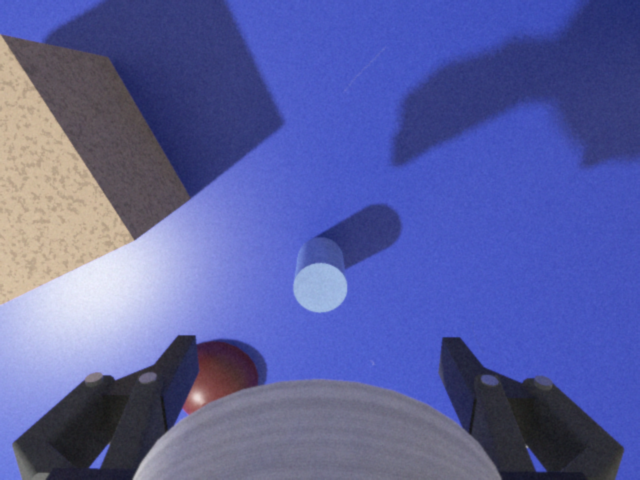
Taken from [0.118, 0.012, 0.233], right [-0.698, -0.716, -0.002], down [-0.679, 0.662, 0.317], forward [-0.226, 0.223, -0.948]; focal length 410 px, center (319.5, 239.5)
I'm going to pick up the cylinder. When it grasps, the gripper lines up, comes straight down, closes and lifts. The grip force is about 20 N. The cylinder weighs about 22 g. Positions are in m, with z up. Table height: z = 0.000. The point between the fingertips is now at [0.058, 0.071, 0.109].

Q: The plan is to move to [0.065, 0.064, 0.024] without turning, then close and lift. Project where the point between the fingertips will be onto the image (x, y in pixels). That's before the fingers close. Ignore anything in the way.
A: [321, 246]

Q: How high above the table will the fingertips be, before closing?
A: 0.024 m

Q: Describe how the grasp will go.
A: It slips out as the fingers close.
